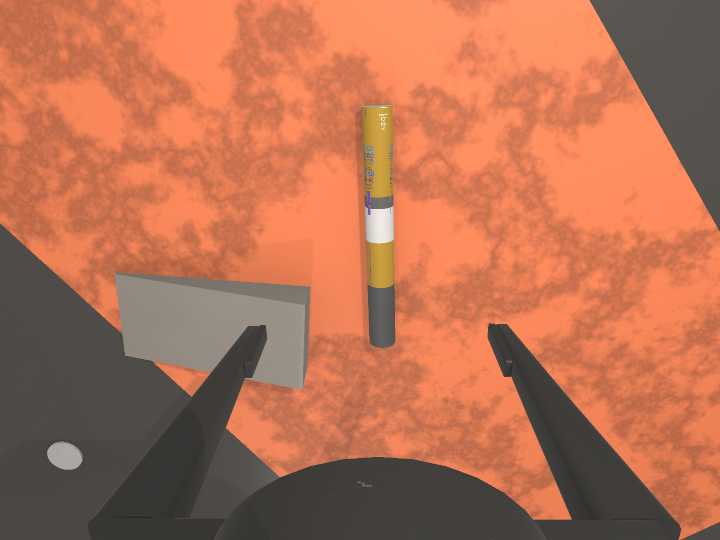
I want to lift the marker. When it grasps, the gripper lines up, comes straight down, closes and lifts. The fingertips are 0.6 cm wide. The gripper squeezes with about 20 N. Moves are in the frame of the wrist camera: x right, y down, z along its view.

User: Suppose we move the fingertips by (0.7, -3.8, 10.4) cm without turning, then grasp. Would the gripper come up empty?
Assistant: Yes
